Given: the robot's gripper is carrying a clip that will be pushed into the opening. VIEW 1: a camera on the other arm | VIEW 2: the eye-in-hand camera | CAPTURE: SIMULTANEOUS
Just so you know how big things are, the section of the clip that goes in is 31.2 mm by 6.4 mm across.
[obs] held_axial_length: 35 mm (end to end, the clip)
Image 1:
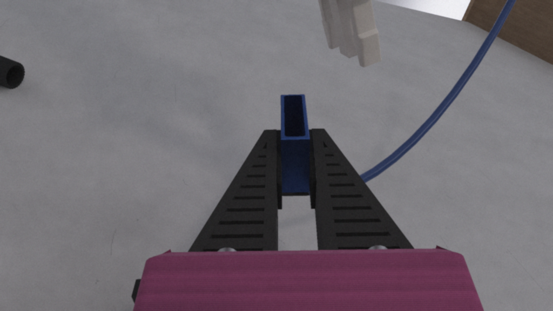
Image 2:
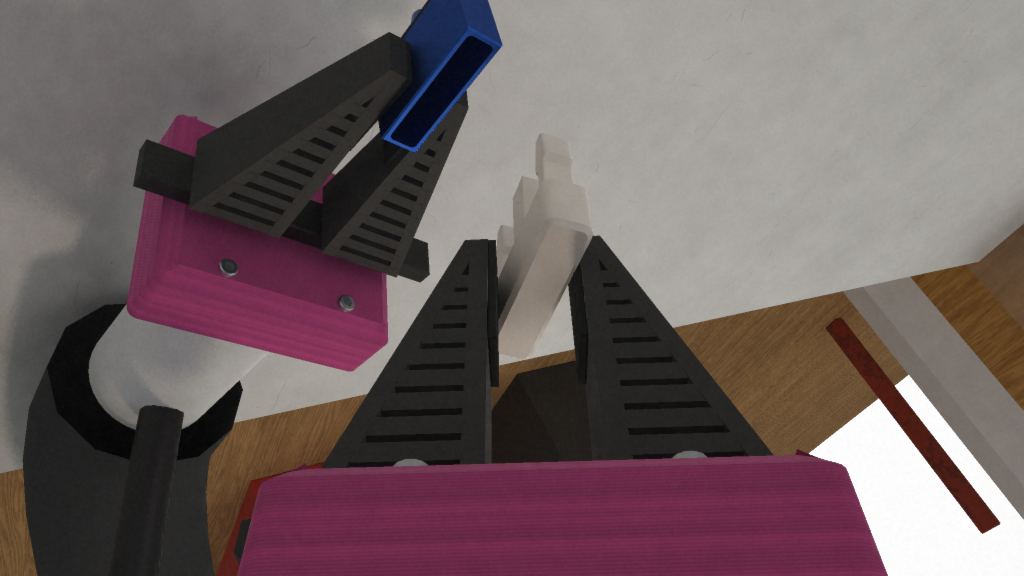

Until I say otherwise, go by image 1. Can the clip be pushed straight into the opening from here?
No. Swing the clip's tail end 14° to the right, pivoting on its leading end. Turn it 18° clockwise, as seen from its tail end. Move the clip 20 mm to the left and 3 mm toward the viewer. Then guide it straight in.

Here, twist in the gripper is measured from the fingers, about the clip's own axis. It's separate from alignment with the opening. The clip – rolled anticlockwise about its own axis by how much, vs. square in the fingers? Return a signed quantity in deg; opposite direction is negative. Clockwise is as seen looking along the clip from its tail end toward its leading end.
-21
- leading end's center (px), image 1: [353, 53]
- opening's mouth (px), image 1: [293, 114]
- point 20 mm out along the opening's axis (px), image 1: [293, 60]
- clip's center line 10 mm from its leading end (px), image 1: [347, 24]
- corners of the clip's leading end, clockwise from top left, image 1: [328, 47], [344, 41], [382, 60], [363, 67]
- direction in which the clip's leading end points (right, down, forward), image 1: [0.27, 0.83, 0.49]
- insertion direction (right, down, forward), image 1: [0.03, 0.85, 0.53]
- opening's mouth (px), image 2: [440, 94]
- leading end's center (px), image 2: [531, 189]
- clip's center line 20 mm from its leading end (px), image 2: [534, 246]
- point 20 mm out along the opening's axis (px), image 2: [453, 154]
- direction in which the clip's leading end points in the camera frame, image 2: [-0.01, -0.65, 0.76]
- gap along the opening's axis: 22 mm
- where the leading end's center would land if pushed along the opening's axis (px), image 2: [511, 126]
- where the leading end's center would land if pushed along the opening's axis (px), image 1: [349, 111]

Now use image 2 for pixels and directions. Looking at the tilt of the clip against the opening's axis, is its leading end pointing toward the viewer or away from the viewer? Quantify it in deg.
12° away
